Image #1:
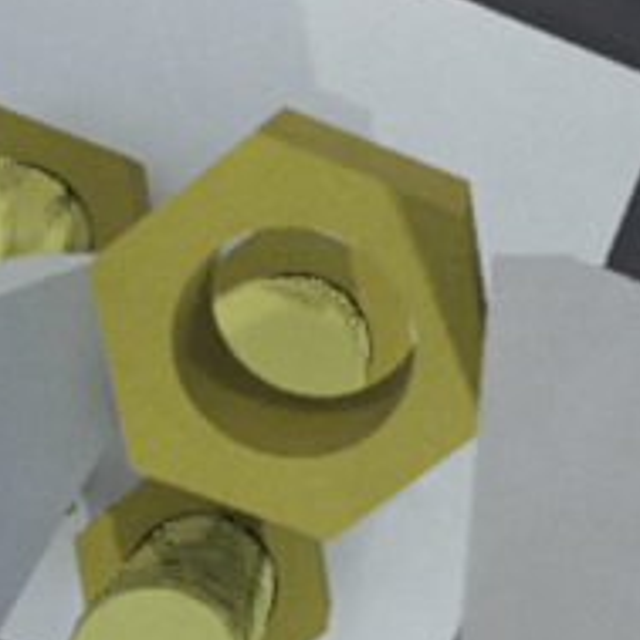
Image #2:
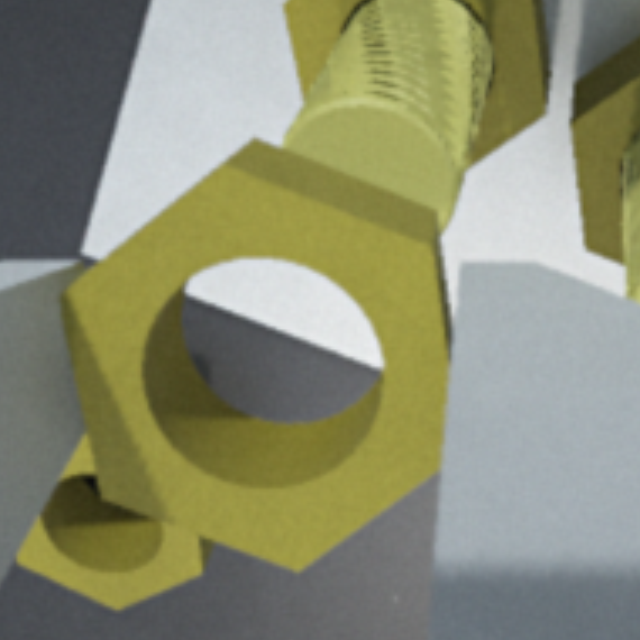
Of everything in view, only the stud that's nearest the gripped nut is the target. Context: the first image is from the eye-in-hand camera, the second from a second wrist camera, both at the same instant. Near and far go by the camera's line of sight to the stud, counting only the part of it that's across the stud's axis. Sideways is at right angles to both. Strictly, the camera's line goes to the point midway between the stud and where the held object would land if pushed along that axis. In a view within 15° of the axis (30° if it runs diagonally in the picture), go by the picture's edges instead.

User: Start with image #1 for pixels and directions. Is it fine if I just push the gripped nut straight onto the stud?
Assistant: No. Swing the gripped nut's back end 5.1° to the right and 13.7° toward the top of the picture, pivoting on its leading end. Move the gripped nut 6 mm to the left and 8 mm toward the bottom of the picture. Then slide it straight on.
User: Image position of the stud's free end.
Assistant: (273, 368)
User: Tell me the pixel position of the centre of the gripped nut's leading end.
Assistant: (319, 295)
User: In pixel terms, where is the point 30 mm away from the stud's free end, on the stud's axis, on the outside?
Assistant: (247, 392)
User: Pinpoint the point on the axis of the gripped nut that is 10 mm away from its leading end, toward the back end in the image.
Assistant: (304, 323)
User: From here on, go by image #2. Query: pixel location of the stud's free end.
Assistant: (365, 188)
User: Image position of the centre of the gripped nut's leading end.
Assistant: (288, 323)
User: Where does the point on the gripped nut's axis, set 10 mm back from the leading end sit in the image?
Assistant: (273, 353)
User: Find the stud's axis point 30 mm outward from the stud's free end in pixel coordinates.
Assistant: (308, 329)
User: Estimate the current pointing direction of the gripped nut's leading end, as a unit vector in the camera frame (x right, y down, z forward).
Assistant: [0.00, -0.28, 0.96]
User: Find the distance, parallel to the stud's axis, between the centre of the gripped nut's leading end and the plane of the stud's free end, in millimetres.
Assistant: 15 mm
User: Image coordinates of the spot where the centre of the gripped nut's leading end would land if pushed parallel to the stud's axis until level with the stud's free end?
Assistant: (317, 256)
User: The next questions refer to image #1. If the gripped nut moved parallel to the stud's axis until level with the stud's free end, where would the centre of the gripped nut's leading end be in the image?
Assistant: (324, 292)
